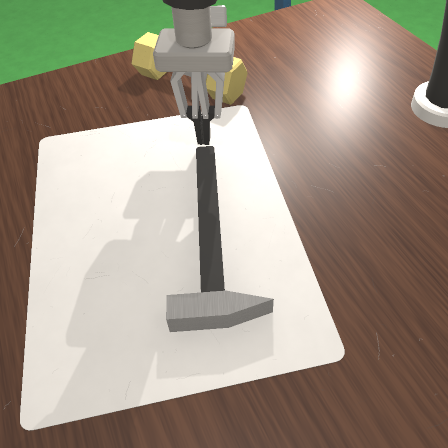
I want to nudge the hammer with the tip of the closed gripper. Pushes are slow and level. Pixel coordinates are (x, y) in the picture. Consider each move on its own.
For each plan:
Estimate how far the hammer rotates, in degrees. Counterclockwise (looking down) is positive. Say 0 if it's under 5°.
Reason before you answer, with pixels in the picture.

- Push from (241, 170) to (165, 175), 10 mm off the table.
Center of mass: (210, 297)
Looking along the push, its line passes 186 mm right of the center of mass.
Pushing on the right turns it counterclockwise.
Answer: 22

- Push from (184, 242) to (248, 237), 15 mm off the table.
Center of mass: (210, 297)
Looking along the push, its line passes 72 mm left of the center of mass.
Pushing on the left turns it clockwise.
Answer: -39

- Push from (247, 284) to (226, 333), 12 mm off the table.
Center of mass: (210, 297)
Looking along the push, its line passes 30 mm left of the center of mass.
Pushing on the left turns it clockwise.
Answer: -43

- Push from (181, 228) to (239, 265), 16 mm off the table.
Center of mass: (210, 297)
Looking along the push, its line passes 48 mm left of the center of mass.
Pushing on the left turns it clockwise.
Answer: -44

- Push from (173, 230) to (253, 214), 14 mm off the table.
Center of mass: (210, 297)
Looking along the push, its line passes 95 mm left of the center of mass.
Pushing on the left turns it clockwise.
Answer: -33

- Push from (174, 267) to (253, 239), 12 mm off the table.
Center of mass: (210, 297)
Looking along the push, its line passes 50 mm left of the center of mass.
Pushing on the left turns it clockwise.
Answer: -42

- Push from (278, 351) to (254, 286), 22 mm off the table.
Center of mass: (210, 297)
Looking along the push, its line passes 46 mm right of the center of mass.
Pushing on the right turns it counterclockwise.
Answer: 26

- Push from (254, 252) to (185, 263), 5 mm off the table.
Center of mass: (210, 297)
Looking along the push, its line passes 53 mm right of the center of mass.
Pushing on the right turns it counterclockwise.
Answer: 39
